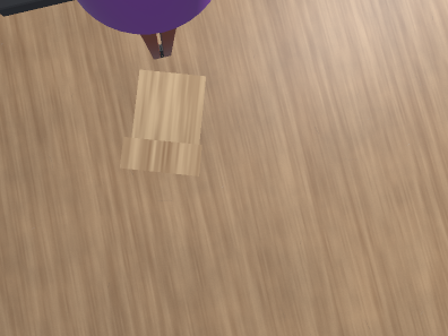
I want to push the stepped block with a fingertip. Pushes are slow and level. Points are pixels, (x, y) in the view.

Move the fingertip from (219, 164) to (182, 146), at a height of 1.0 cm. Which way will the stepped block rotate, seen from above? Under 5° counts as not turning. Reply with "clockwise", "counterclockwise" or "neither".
neither
